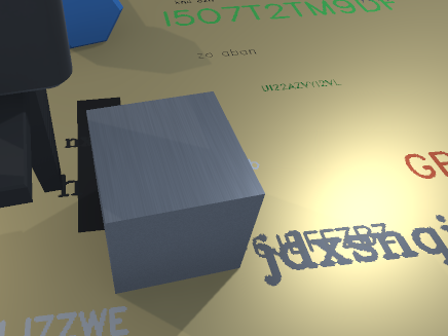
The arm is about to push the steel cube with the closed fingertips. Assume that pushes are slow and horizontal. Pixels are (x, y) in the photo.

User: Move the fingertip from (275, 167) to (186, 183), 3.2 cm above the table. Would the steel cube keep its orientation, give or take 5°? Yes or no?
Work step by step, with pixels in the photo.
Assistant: In the photo, it goes mostly left.
The center of mass is at (165, 191). Projected to the push's height, it's at (165, 185).
The push's line passes through the center of mass.
Pushing left, through the center of mass, slides it with almost no turn.
Answer: Yes
